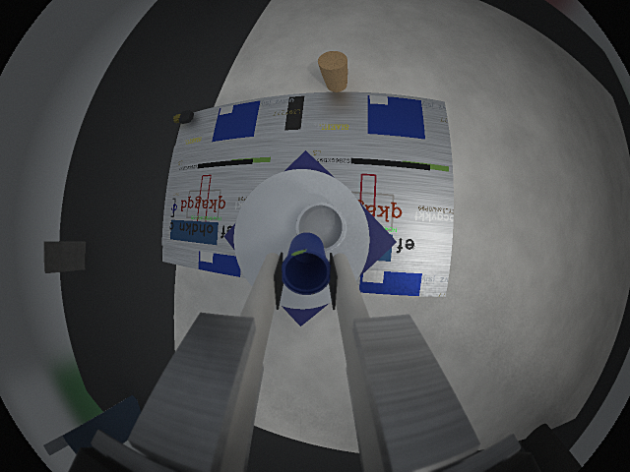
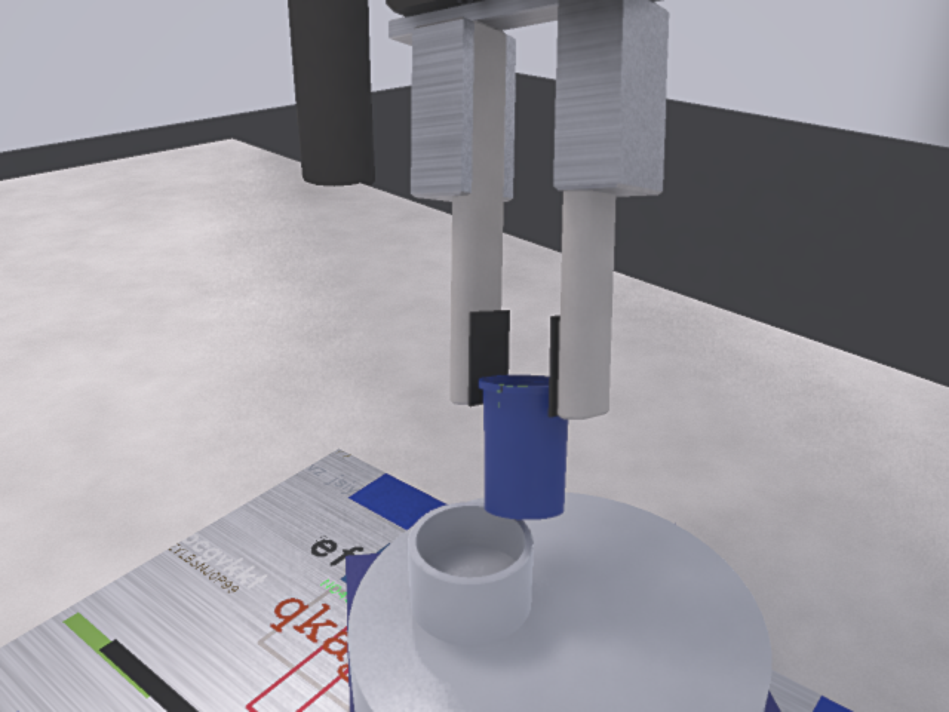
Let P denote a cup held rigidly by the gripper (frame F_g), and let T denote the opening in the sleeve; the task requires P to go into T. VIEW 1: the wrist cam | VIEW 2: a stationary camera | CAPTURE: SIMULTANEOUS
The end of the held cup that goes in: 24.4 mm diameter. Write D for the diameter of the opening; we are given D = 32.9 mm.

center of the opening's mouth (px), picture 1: (320, 227)
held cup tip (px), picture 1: (306, 248)
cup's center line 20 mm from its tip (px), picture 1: (306, 259)
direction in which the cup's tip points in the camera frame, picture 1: [-0.02, -0.31, 0.95]
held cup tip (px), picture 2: (524, 508)
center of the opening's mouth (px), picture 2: (470, 539)
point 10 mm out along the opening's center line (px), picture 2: (470, 512)
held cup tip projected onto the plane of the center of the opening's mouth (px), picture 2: (523, 522)
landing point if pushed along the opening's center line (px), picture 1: (308, 248)
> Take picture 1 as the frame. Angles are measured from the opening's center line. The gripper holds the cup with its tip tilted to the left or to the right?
The tip is tilted to the left.
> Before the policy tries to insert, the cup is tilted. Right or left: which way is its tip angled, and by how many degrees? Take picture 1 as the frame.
Left, 11.4 degrees
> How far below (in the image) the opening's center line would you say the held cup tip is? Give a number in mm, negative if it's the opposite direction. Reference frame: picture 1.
+16
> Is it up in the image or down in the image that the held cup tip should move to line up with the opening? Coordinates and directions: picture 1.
up
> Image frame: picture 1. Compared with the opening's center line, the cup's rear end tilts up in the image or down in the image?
down
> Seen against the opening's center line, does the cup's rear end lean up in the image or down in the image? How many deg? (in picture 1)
18.4 degrees down
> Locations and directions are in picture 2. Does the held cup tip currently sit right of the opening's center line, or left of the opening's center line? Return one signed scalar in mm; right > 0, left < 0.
+16
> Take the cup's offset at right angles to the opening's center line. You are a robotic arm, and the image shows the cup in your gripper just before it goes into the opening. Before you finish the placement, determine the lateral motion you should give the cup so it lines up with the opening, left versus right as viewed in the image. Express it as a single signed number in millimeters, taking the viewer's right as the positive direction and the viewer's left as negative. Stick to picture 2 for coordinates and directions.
-16 mm
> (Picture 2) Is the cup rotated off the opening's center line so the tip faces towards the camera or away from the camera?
towards
